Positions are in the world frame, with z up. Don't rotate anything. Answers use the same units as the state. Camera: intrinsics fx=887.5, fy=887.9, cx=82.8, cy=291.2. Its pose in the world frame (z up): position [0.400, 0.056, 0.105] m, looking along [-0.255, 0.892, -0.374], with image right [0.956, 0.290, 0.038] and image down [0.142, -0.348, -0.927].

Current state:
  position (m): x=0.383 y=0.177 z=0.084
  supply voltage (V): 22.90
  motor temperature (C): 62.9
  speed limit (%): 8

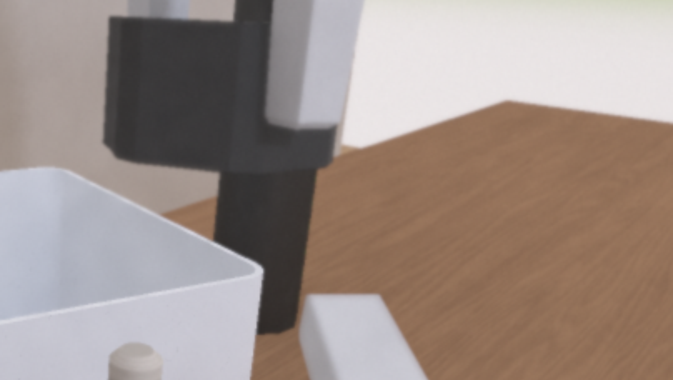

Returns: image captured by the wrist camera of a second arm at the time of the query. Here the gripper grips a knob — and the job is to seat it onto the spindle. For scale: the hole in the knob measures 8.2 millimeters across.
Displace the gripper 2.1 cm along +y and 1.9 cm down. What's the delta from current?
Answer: x=0.000 y=0.021 z=-0.019

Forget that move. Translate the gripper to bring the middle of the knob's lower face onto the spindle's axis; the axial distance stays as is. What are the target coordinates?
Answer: x=0.375 y=0.171 z=0.084
